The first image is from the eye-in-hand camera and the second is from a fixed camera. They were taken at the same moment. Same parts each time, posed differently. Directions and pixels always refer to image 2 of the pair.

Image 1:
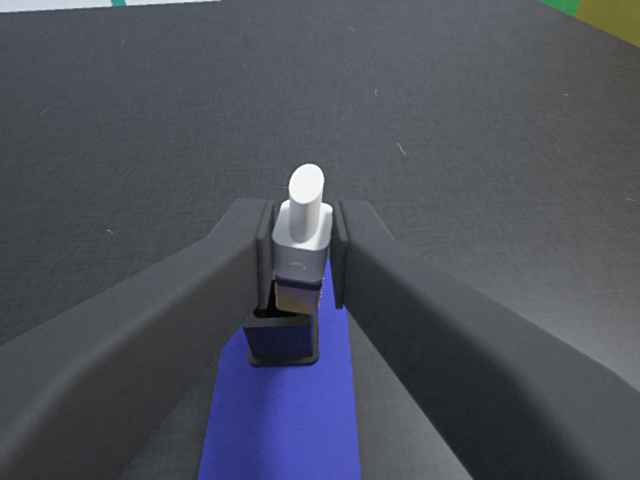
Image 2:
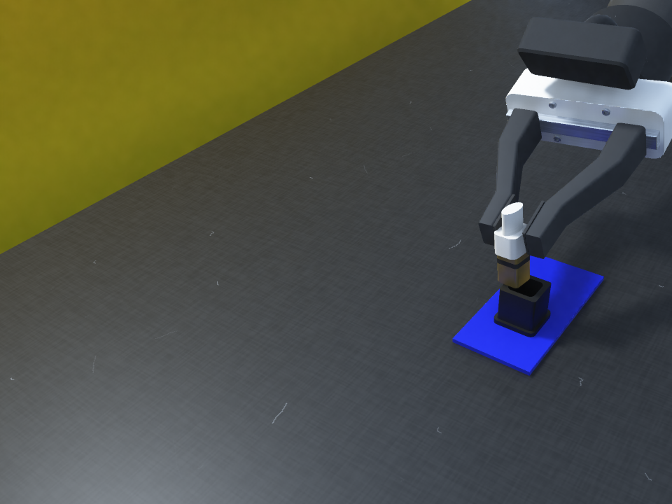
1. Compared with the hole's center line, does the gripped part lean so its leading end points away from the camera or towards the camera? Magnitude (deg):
Towards, 2.9°
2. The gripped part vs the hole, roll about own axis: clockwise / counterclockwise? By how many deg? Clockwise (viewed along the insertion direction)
Clockwise, 8.5°
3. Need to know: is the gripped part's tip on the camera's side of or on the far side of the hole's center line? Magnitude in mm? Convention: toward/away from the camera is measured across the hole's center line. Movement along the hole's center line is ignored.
Far side, 3 mm
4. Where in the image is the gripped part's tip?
(513, 280)
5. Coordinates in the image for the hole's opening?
(525, 286)
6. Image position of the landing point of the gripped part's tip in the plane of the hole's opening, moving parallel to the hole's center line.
(513, 281)
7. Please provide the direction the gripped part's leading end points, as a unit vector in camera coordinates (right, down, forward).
[0.14, 0.86, 0.50]

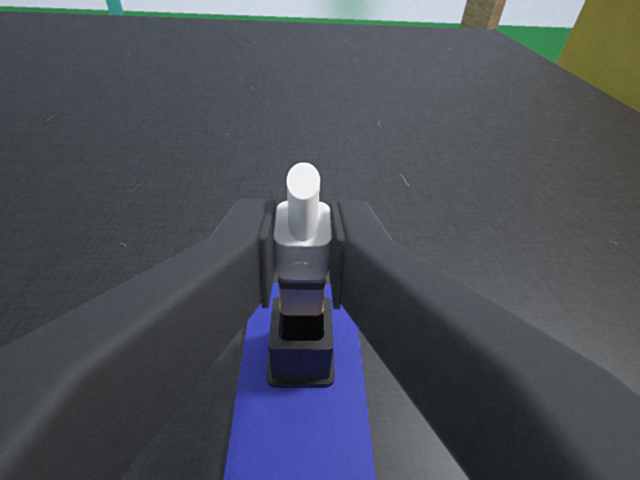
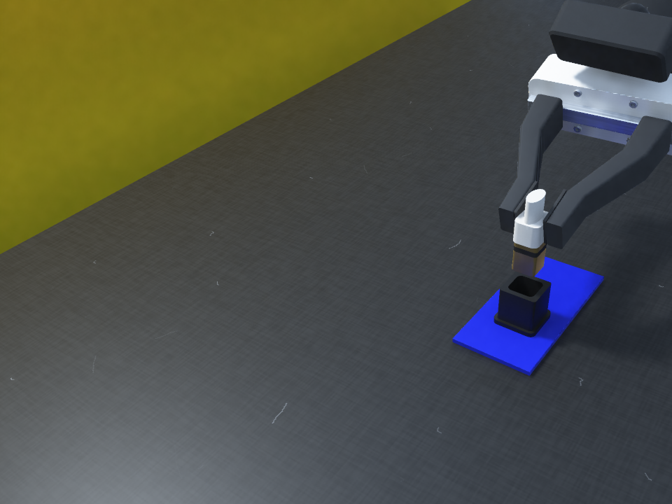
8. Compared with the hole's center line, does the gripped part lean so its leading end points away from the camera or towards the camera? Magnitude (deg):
0.0°
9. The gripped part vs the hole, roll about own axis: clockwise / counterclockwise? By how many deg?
0.0°
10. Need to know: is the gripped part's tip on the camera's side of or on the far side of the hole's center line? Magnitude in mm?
0 mm
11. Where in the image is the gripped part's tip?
(527, 267)
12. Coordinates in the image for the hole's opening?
(525, 286)
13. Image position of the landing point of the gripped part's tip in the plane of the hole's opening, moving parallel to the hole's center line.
(525, 286)
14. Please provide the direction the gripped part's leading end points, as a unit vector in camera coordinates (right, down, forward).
[0.06, 0.82, 0.56]

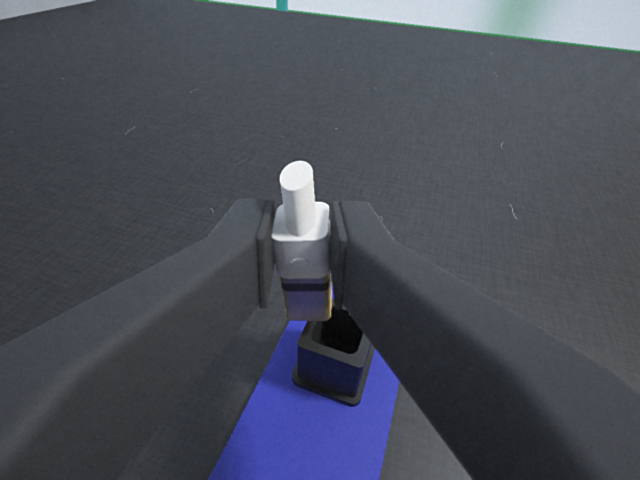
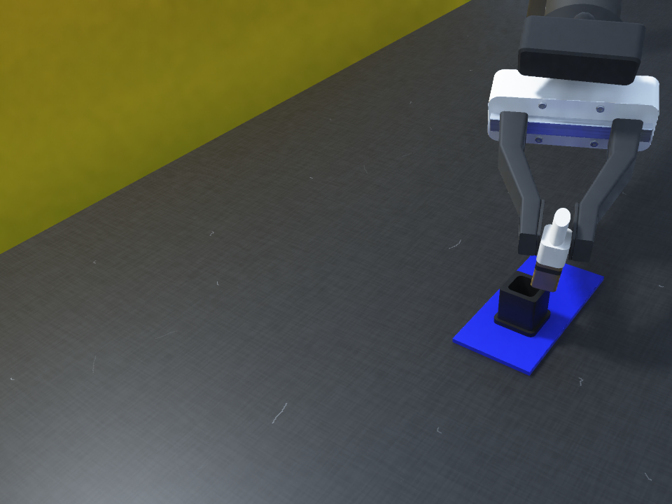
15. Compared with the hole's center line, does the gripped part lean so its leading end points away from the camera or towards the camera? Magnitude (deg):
Away, 6.3°
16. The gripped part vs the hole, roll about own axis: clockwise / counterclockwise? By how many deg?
Counterclockwise, 17.1°
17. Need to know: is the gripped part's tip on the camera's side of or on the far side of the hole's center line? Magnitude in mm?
Camera's side, 4 mm
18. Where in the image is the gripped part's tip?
(544, 281)
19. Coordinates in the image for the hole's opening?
(525, 286)
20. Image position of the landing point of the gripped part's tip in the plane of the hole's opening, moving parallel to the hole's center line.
(543, 292)
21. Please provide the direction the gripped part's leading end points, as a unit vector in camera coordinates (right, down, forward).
[0.00, 0.74, 0.67]

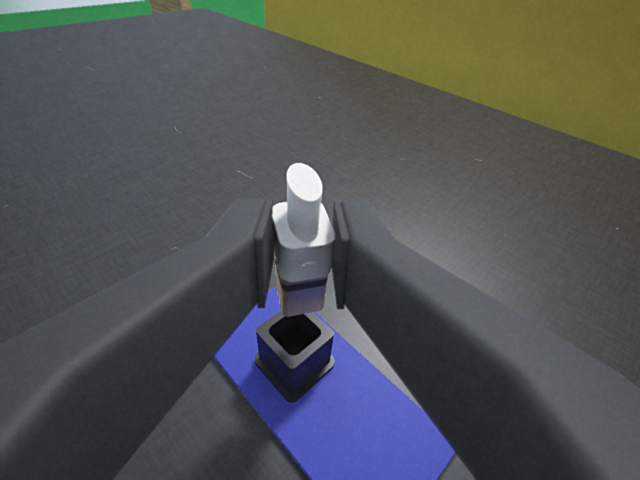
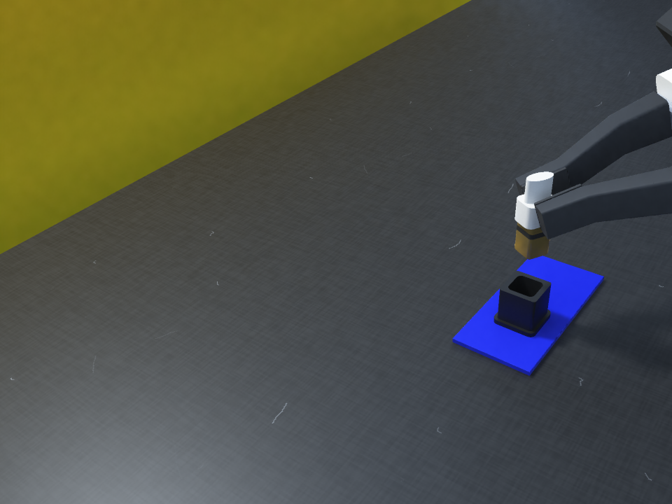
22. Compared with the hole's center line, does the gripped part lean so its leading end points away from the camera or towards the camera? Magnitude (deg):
Towards, 0.6°
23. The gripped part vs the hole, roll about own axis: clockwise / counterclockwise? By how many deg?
Clockwise, 28.9°
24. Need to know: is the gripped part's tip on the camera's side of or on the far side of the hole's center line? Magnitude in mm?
Far side, 2 mm
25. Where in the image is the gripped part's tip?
(531, 251)
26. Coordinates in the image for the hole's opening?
(525, 286)
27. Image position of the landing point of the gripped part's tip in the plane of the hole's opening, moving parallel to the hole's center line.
(527, 284)
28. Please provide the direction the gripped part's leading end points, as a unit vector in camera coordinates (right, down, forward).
[0.05, 0.83, 0.56]

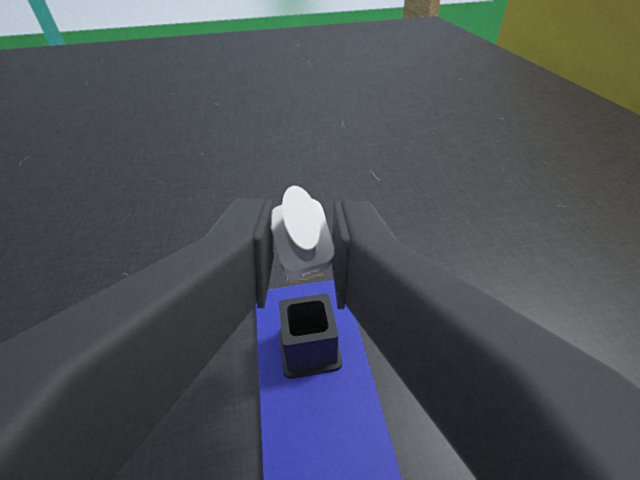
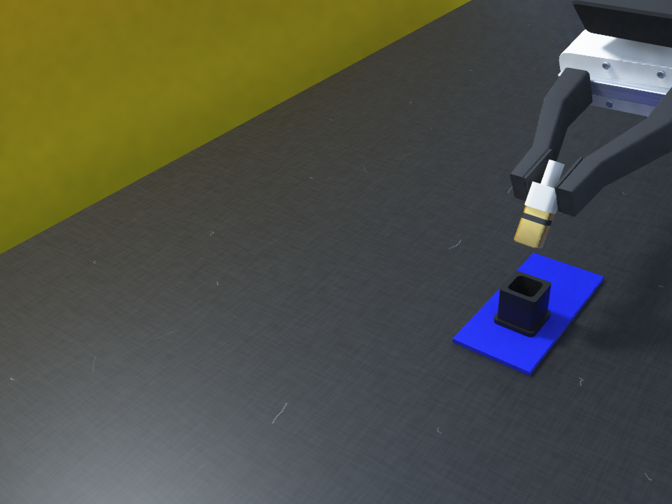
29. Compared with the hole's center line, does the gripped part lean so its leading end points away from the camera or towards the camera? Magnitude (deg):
Towards, 28.4°
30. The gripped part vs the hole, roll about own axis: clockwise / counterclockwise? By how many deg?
Counterclockwise, 6.3°
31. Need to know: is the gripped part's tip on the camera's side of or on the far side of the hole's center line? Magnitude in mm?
Camera's side, 3 mm
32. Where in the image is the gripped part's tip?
(527, 244)
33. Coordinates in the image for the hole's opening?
(525, 286)
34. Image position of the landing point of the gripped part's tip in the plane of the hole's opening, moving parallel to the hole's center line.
(522, 288)
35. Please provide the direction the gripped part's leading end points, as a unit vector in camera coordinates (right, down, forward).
[-0.29, 0.94, 0.18]
